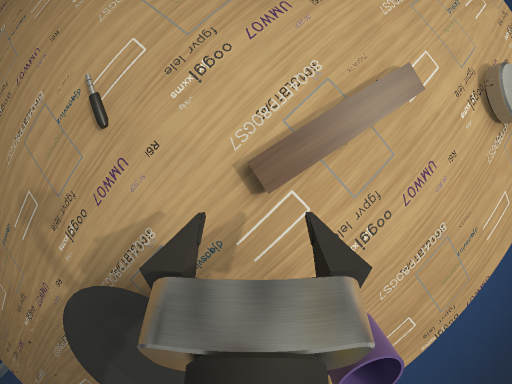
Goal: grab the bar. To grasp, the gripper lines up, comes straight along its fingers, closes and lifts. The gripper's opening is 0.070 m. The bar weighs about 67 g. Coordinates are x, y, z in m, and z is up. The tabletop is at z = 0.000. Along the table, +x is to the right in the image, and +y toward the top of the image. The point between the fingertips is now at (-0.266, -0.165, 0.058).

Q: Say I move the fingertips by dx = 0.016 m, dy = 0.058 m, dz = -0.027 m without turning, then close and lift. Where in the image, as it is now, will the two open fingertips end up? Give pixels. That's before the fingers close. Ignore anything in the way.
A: (231, 135) and (319, 135)

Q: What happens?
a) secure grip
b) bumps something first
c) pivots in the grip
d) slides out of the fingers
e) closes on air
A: e

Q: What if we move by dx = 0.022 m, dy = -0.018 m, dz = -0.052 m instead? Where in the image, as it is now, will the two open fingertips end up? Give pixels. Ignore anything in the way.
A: (241, 221) and (316, 220)

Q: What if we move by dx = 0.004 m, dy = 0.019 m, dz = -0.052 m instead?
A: (221, 181) and (299, 181)

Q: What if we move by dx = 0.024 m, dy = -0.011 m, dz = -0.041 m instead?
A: (242, 217) and (321, 216)

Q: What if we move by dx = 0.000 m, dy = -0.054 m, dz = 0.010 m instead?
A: (207, 289) and (303, 288)

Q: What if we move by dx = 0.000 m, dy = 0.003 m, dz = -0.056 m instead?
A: (217, 198) and (293, 197)

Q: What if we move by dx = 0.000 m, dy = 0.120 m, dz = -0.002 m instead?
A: (207, 50) and (303, 50)

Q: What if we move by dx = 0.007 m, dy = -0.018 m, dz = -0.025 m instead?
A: (221, 229) and (306, 228)
